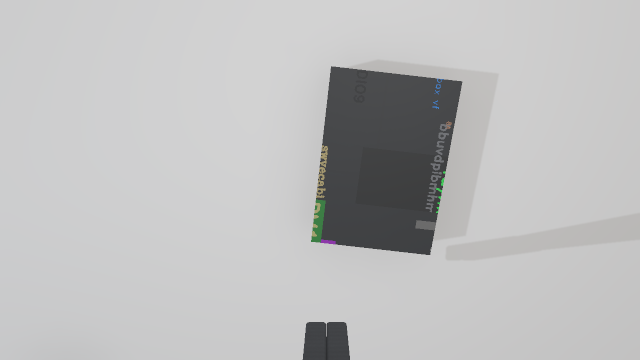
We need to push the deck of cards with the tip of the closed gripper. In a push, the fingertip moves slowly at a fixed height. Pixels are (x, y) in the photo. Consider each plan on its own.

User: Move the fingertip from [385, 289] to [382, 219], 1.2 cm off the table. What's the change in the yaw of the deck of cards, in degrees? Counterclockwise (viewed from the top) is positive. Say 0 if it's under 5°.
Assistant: 0

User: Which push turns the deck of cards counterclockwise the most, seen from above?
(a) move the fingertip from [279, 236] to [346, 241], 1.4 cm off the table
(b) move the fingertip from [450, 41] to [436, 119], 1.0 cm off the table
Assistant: (a)
